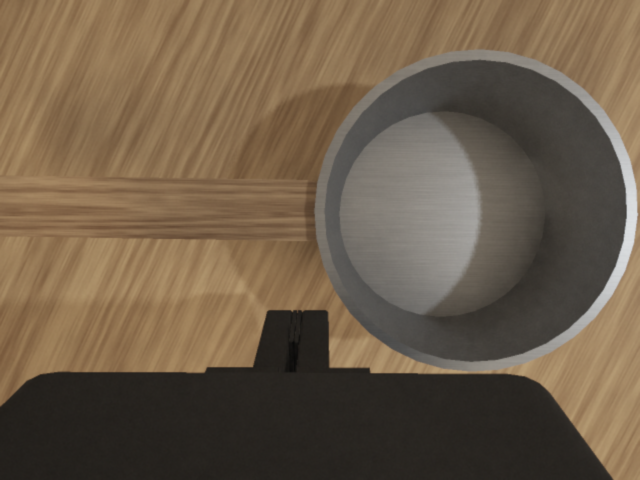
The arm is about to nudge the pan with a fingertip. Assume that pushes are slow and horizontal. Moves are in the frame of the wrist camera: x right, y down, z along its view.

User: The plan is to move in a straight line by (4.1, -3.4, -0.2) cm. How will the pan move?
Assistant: It slides along with almost no turn.

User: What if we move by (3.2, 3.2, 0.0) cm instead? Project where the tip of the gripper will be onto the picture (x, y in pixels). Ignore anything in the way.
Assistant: (383, 415)
